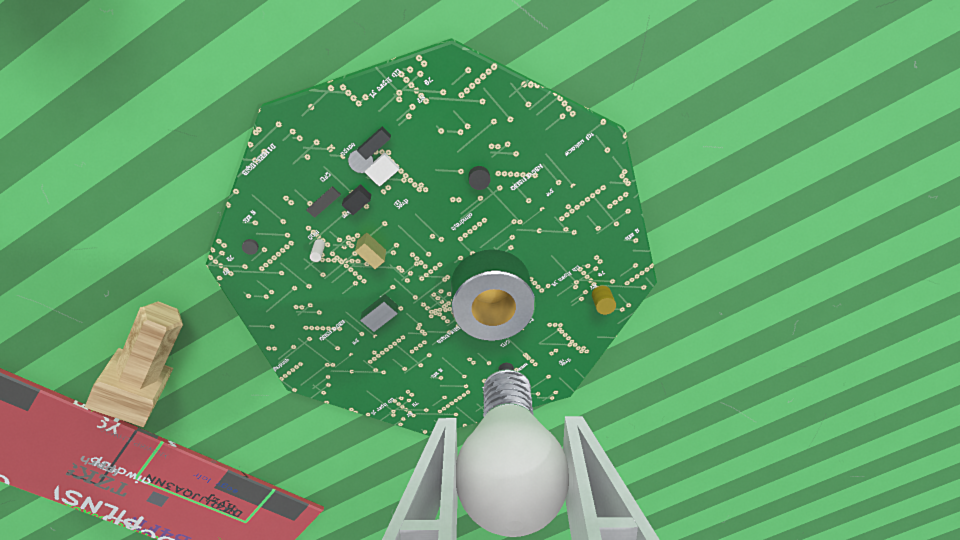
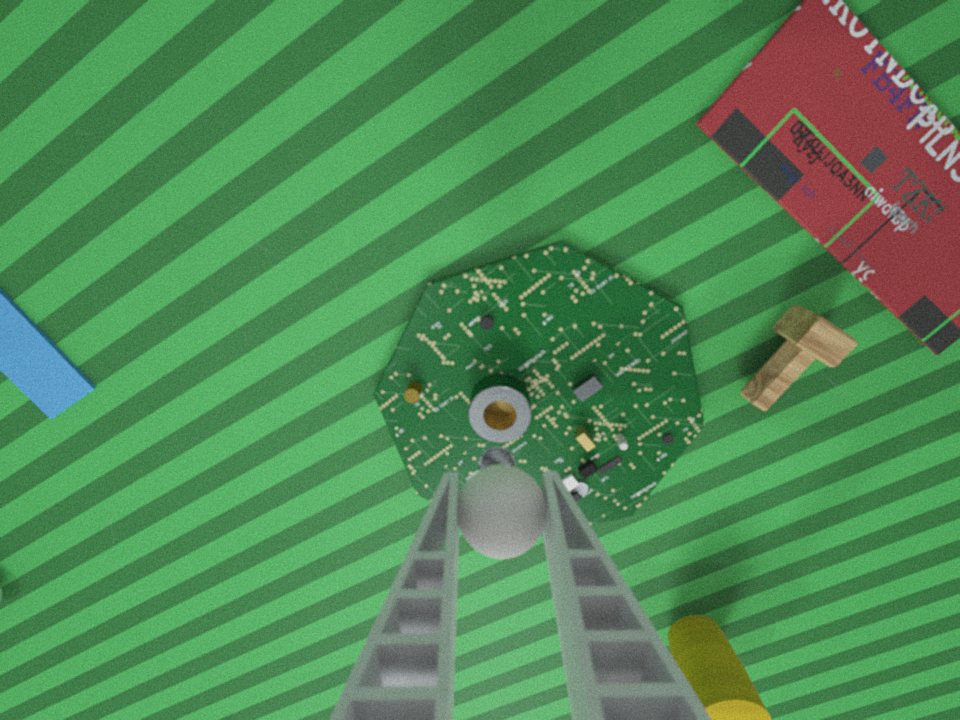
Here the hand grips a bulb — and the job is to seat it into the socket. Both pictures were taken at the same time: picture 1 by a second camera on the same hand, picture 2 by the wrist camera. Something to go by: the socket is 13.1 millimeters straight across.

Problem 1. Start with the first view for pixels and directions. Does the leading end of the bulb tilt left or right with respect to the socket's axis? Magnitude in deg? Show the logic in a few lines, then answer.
Leading end at (506, 385)
30 mm back along its center line: (512, 488)
If it were straight, that would be at (519, 481)
The difference has a component of 8.0 px left
At about 4.74 px/mm, that's 8.0 / 4.74 = 1.7 mm
Its rear end leans asin(1.7 / 30) = 3° that way, so its leading end points right
Answer: right, 3°
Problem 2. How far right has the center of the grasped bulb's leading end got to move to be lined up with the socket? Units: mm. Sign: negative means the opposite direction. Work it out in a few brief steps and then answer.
Leading end at (506, 385), socket at (493, 308)
Gap along the axis ≈ 32.9 mm
Pushed straight in, it lands at (496, 309)
Its miss has a component of 2.4 px right
Scale that way ≈ 3.41 px/mm
Offset = 2.4 / 3.41 = 0.7 mm
Answer: -0.7
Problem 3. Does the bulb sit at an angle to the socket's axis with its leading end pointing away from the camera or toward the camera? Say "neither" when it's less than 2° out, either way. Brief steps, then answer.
If it were straight, the bulb would be seen about 42° from end-on
It's seen about 45° from end-on
Its rear end leans 45 - 42 = 3° away from the camera, so its leading end points toward the camera
Answer: toward
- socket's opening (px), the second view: (499, 415)
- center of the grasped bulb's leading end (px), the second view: (497, 461)
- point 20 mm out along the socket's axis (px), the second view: (499, 443)
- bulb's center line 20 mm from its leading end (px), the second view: (500, 496)
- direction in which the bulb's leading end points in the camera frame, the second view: [0.00, -0.30, 0.95]
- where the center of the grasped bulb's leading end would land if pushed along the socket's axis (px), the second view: (497, 414)
